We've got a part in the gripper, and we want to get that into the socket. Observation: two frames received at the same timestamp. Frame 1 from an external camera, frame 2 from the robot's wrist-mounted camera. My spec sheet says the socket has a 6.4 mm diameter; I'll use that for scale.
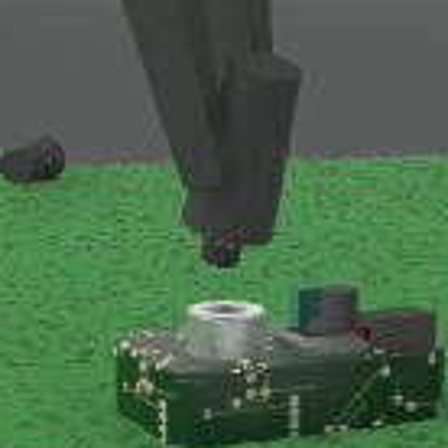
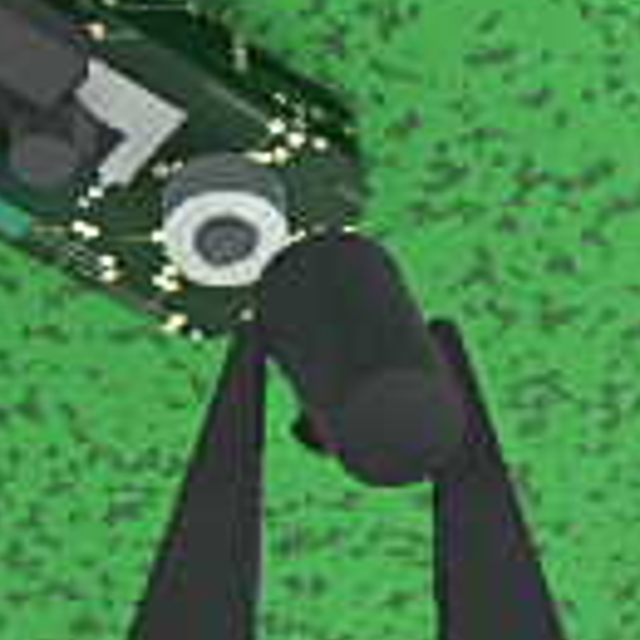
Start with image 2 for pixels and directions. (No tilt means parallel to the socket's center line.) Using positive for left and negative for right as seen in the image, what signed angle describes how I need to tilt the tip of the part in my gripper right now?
-8°
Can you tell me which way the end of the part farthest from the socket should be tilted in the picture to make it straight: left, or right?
Left
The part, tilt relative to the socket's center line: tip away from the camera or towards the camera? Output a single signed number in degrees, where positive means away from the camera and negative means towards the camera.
18
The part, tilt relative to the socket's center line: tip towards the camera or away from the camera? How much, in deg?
Away, 18 degrees
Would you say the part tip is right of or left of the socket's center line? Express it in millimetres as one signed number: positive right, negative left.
8
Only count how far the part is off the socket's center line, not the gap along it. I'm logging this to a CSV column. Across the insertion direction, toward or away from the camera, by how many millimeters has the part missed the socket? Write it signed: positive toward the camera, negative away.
2
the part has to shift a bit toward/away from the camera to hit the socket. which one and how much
away, 2 mm
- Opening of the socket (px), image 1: (226, 308)
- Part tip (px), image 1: (219, 259)
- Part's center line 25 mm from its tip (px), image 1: (259, 91)
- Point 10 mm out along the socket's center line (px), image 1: (226, 240)
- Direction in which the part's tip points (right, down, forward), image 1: [-0.25, 0.82, 0.52]
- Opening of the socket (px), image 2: (225, 242)
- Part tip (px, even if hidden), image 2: (315, 277)
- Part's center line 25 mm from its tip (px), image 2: (386, 406)
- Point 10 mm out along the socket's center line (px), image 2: (229, 314)
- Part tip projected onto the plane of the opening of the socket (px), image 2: (307, 216)
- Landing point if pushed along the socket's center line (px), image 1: (219, 320)
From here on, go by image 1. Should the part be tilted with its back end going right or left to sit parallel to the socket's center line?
Left
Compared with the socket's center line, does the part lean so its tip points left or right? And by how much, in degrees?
Left, 13 degrees
